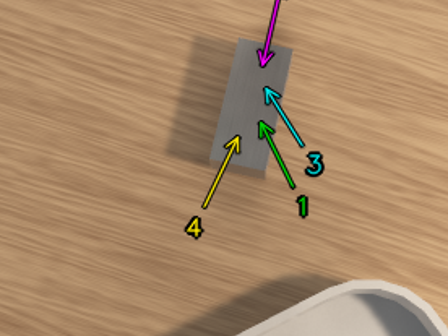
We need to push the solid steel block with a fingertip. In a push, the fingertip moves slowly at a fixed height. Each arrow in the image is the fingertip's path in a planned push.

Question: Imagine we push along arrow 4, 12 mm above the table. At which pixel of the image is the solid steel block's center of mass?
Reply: (251, 109)

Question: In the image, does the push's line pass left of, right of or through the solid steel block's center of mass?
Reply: Through it

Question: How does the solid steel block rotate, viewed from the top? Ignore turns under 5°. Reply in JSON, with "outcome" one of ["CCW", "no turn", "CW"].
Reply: {"outcome": "no turn"}
